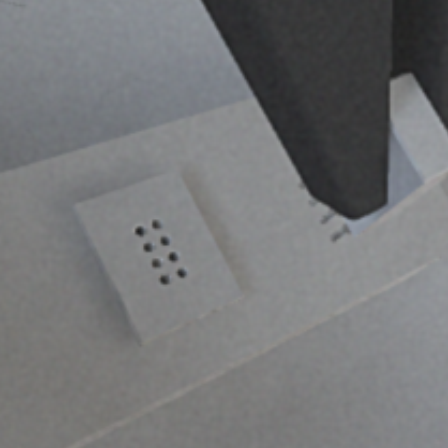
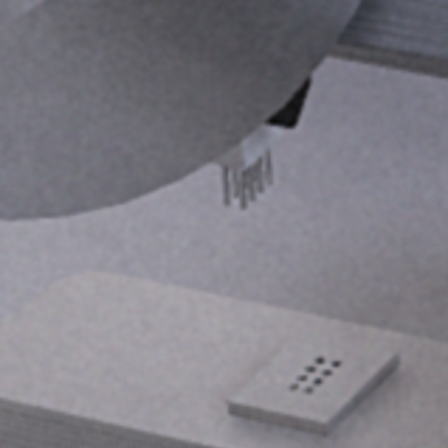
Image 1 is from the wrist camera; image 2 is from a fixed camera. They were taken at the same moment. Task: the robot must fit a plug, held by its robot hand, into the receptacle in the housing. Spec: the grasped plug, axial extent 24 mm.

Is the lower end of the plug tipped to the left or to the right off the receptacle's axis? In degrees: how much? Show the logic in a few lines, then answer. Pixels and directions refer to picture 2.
Lower end at (248, 194)
10 mm back along its center line: (243, 130)
If it were straight, that would be at (240, 130)
The difference has a component of 3.1 px to the right
At about 7.32 px/mm, that's 3.1 / 7.32 = 0.4 mm
Its top leans asin(0.4 / 10) = 2° that way, so its lower end points to the left
Answer: Left, 2 deg
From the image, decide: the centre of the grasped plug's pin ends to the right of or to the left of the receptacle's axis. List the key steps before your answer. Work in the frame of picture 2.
Lower end at (248, 194), receptacle at (313, 375)
Gap along the axis ≈ 22.6 mm
Pushed straight in, it lands at (265, 333)
Its miss has a component of 43.6 px to the left
Scale that way ≈ 7.1 px/mm
Offset = 43.6 / 7.1 = 6.1 mm
Answer: Left
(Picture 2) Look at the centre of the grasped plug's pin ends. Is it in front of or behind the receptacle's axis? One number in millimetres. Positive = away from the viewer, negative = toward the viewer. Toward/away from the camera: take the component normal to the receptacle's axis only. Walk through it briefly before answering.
Picture 2: lower end at (248, 194), receptacle at (313, 375)
Picture 1: lower end at (325, 207), receptacle at (161, 251)
Let g be the gap along the axis, d the offset away from picture 2's camera, and s the offset to the right in picture 2
s ≈ -6.1 mm
In picture 2 it looks 26.2 mm out along the axis: 0.86 g + 0.51 d = 26.2
In picture 1 it looks 12.7 mm across the axis (right is positive): 1.0 d + 0.08 s = 12.7
Solving: g = 22.6 mm, d = 13.2 mm
Answer: 13.2
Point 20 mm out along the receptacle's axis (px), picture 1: (205, 194)
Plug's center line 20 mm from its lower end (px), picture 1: (400, 140)
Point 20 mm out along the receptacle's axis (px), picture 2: (299, 250)
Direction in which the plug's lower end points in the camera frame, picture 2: [0.00, 0.83, 0.55]
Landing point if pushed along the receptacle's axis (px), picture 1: (261, 267)
